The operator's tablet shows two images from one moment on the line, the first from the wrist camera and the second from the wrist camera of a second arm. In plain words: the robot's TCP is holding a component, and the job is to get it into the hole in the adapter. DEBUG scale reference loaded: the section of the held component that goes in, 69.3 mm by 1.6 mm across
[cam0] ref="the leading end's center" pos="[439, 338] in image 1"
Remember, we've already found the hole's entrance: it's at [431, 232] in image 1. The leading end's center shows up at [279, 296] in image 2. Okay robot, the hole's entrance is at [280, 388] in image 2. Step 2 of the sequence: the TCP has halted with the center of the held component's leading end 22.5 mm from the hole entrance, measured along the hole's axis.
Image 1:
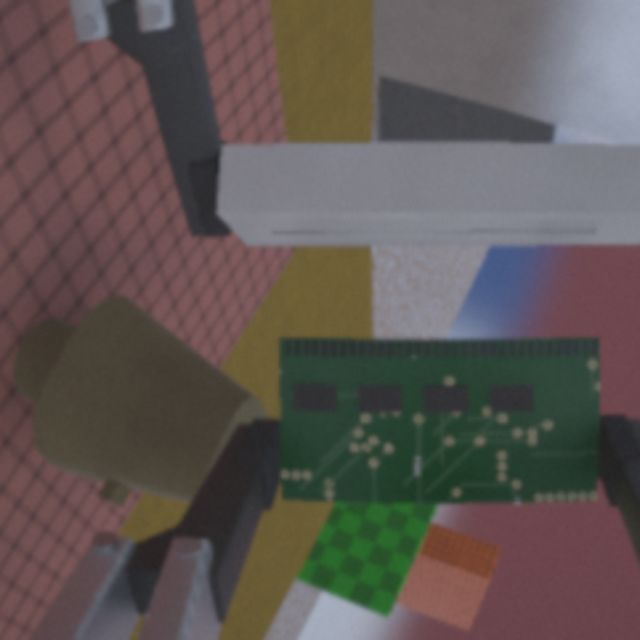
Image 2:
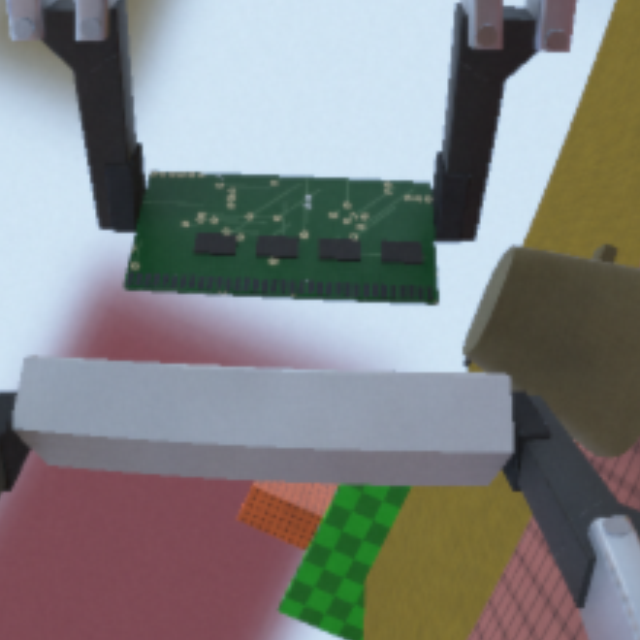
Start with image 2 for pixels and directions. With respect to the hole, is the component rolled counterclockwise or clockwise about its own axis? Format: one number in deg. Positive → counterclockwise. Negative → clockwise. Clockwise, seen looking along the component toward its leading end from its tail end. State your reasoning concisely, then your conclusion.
Across its leading end, its midline runs from [129, 288] to [432, 303]
Matched to the hole, that would run from [130, 290] to [433, 301]
So it's rolled about 1° counterclockwise
So: 1
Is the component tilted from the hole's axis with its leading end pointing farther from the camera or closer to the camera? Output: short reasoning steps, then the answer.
Leading end at [279, 296]
30 mm back along its center line: [288, 196]
If it were straight, that would be at [286, 182]
The difference has a component of 11.7 px farther from the camera
At about 2.37 px/mm, that's 11.7 / 2.37 = 4.9 mm
Its tail end leans asin(4.9 / 30) = 9° that way, so its leading end points closer to the camera
So: Closer
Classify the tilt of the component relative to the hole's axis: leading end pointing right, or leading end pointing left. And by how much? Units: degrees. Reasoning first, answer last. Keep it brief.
Leading end at [279, 296]
30 mm back along its center line: [288, 196]
If it were straight, that would be at [286, 182]
The difference has a component of 1.9 px right
At about 4.21 px/mm, that's 1.9 / 4.21 = 0.5 mm
Its tail end leans asin(0.5 / 30) = 1° that way, so its leading end points left
So: 1 deg left
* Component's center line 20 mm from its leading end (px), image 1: [439, 430]
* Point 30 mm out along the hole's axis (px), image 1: [432, 372]
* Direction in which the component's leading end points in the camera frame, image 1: [0.00, -1.00, 0.06]
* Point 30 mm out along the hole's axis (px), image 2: [288, 259]
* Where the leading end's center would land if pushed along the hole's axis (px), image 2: [273, 393]
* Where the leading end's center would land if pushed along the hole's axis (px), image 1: [439, 235]
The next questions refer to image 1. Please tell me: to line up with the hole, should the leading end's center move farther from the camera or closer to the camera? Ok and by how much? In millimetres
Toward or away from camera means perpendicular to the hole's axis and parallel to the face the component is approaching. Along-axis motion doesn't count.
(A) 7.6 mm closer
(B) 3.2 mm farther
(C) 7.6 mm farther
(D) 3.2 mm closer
D
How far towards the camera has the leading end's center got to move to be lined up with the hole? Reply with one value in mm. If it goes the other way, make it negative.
3.2
